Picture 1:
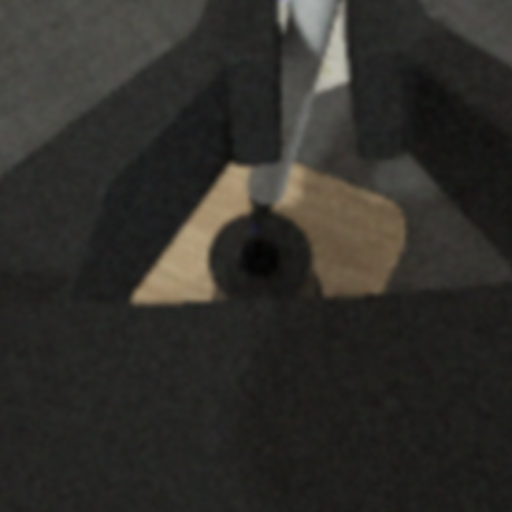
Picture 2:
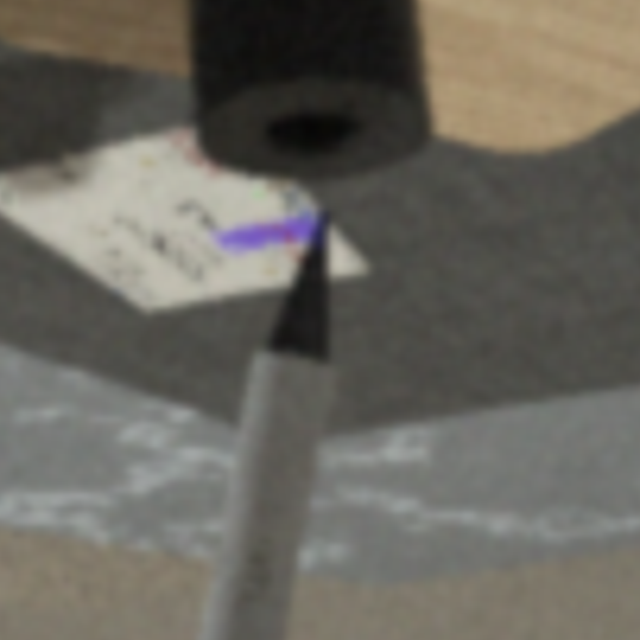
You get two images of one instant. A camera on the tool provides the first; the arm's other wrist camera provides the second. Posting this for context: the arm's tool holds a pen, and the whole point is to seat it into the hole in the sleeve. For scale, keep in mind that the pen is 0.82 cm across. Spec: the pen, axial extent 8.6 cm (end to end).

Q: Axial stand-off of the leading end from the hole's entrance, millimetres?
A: 7.6 mm

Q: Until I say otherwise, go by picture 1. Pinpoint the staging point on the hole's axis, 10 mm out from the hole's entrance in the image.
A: (255, 235)

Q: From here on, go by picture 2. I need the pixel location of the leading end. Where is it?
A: (324, 210)

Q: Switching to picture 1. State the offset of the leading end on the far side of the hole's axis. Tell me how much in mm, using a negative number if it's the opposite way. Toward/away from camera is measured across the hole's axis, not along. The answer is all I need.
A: 2.1

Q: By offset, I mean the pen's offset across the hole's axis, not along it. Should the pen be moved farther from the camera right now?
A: No

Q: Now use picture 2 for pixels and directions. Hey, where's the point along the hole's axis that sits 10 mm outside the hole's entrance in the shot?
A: (321, 224)

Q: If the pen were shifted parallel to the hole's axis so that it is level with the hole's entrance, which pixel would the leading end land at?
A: (319, 142)

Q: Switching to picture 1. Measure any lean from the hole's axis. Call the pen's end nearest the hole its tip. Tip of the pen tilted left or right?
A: Left

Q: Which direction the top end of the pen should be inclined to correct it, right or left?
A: It should be inclined to the left.

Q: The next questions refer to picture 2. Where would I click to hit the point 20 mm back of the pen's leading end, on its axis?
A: (287, 401)

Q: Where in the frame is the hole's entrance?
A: (313, 134)

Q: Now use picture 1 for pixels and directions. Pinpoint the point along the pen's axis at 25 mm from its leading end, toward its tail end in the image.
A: (272, 162)

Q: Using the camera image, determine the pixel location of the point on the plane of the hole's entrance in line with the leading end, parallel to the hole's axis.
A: (256, 248)

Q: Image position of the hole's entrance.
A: (259, 256)

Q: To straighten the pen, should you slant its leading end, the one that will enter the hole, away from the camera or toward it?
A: away

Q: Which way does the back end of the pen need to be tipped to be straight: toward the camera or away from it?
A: The back end needs to be tipped toward the camera.

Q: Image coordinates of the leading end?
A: (253, 233)

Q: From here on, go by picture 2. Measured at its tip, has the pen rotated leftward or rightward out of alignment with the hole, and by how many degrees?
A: Rightward, 14.4°

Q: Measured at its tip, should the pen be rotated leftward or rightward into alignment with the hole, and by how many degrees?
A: Leftward, 14.4°
